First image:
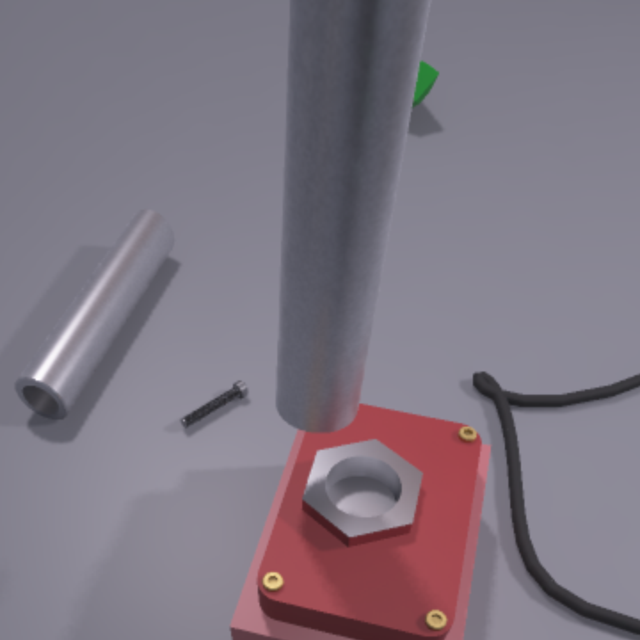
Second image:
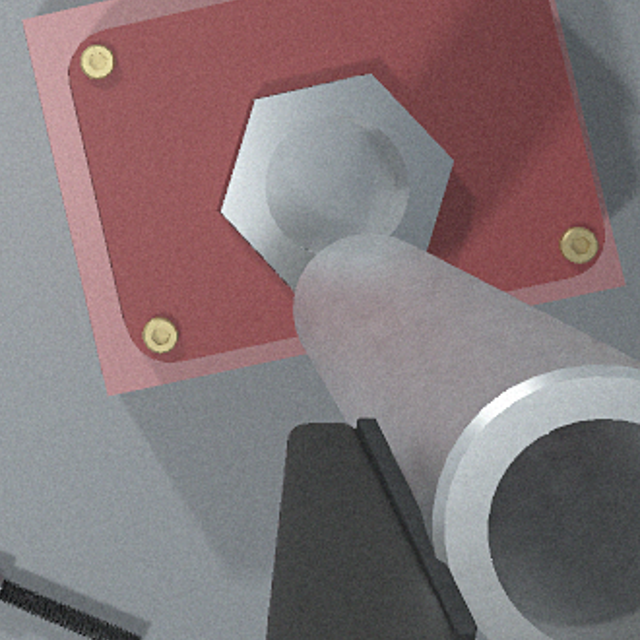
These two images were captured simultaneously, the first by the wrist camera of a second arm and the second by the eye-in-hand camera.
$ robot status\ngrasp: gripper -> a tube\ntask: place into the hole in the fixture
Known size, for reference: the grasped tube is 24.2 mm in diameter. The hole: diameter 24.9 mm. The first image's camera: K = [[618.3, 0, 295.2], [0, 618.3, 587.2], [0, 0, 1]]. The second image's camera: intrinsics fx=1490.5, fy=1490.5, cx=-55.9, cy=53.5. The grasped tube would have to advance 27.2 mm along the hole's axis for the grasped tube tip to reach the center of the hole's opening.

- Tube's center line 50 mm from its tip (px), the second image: (425, 361)
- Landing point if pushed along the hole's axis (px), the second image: (337, 290)
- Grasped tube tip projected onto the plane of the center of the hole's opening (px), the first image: (313, 464)
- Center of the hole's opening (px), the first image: (363, 485)
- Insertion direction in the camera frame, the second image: [0.06, 0.04, 1.00]
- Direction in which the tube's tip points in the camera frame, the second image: [0.15, 0.05, 0.99]
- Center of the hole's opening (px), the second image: (336, 186)
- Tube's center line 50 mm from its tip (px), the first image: (335, 228)
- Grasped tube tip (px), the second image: (372, 311)
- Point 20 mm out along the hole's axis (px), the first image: (370, 443)
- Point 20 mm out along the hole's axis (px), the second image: (361, 192)
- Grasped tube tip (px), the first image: (316, 404)
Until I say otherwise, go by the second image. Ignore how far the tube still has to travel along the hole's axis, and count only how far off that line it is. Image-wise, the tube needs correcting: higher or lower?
Higher
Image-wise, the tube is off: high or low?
Low
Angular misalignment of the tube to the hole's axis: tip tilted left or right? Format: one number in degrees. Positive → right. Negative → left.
5
